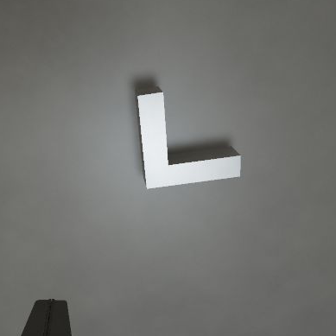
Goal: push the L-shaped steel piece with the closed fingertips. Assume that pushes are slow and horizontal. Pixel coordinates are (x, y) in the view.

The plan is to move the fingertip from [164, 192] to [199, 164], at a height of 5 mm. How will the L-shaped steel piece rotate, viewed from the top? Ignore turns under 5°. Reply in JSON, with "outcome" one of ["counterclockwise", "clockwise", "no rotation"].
{"outcome": "counterclockwise"}
